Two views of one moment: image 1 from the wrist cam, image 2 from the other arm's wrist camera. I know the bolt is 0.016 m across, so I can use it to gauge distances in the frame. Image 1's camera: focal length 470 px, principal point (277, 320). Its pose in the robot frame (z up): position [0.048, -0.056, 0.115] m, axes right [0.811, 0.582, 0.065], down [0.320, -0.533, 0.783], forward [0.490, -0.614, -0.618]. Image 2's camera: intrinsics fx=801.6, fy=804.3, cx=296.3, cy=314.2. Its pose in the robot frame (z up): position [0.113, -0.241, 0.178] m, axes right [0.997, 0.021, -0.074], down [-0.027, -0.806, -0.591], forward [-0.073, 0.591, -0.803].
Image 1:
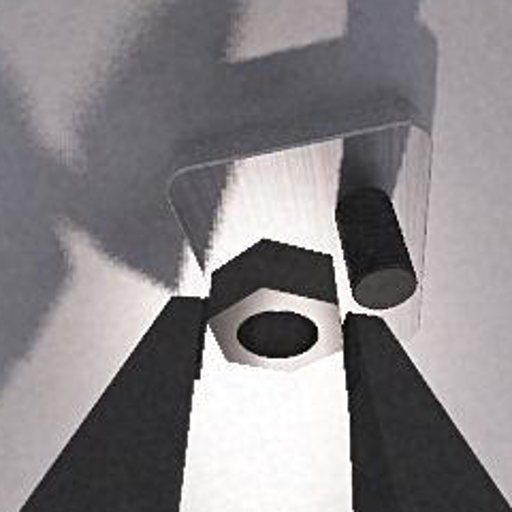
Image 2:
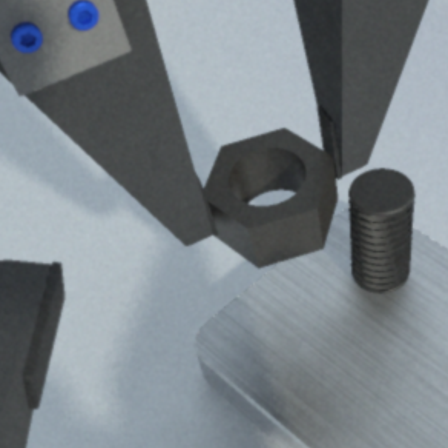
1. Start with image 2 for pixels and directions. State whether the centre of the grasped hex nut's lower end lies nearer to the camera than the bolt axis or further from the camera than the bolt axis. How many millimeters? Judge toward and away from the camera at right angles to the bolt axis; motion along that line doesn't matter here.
nearer, 9 mm
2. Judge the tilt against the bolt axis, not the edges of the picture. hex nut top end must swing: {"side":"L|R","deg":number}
{"side":"R","deg":3}
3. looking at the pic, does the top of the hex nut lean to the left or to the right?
left
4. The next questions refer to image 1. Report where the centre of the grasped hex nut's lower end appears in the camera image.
(277, 286)
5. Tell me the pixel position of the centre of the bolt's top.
(385, 290)
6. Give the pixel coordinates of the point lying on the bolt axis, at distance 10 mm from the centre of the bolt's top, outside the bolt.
(394, 324)
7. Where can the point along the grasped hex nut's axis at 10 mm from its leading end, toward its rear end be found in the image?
(277, 321)
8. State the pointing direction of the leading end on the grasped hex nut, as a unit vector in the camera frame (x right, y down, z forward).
[0.00, -0.79, 0.62]
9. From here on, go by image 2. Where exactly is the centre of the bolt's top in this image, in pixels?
(381, 189)
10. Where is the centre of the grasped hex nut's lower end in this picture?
(276, 217)
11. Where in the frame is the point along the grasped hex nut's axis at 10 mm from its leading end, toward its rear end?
(269, 187)
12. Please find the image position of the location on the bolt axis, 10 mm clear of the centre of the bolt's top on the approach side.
(382, 157)
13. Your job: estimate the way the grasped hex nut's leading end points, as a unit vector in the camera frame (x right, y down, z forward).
[0.12, 0.56, 0.82]
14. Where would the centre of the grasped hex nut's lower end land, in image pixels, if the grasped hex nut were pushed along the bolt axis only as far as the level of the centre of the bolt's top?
(277, 225)
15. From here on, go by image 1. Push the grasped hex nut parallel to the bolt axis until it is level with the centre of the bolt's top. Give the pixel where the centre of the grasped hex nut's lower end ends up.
(277, 278)
